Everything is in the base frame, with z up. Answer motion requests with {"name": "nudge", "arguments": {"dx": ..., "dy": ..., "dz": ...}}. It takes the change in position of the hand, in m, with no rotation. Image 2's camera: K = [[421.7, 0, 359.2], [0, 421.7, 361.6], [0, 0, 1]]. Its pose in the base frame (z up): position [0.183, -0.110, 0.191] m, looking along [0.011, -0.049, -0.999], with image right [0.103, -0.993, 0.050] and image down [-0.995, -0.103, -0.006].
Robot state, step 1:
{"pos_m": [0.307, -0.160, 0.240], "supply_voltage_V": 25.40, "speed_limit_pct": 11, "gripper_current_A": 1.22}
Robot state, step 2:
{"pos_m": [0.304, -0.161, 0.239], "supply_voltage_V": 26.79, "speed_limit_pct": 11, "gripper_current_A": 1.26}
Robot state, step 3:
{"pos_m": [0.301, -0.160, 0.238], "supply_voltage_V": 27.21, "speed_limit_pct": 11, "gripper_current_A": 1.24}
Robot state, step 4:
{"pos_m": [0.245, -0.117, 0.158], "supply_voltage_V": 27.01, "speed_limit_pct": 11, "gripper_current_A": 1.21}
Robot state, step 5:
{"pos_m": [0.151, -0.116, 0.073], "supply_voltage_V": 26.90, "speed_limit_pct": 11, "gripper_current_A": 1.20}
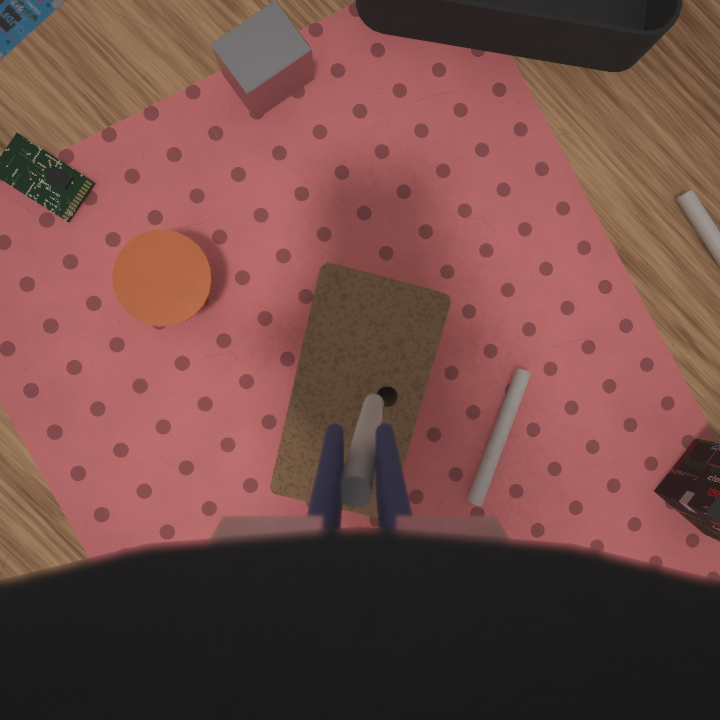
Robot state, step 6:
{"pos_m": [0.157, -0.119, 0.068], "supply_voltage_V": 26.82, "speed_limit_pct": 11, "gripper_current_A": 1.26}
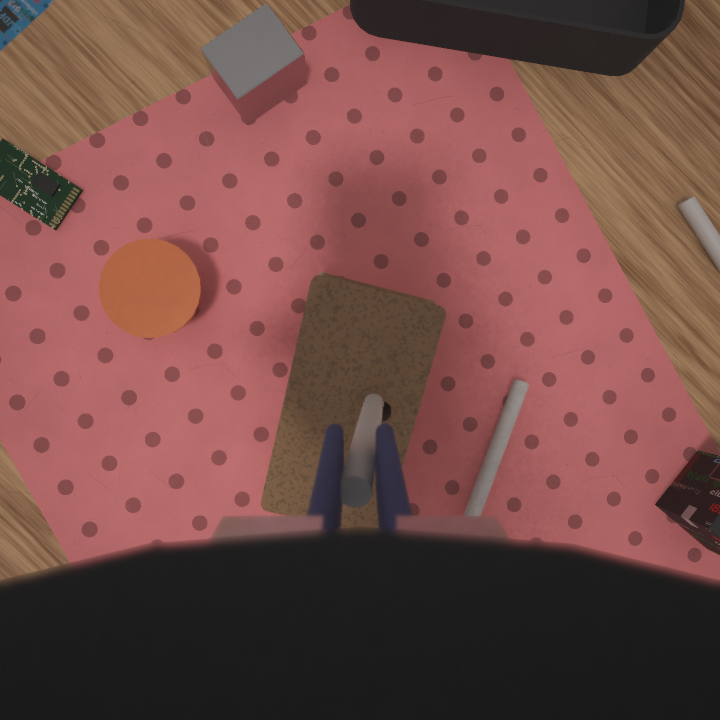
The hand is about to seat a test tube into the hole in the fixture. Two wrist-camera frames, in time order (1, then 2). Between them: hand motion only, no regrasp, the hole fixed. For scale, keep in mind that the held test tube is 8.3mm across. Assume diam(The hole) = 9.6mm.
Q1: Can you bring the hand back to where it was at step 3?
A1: {"name": "nudge", "arguments": {"dx": 0.144, "dy": -0.041, "dz": 0.170}}
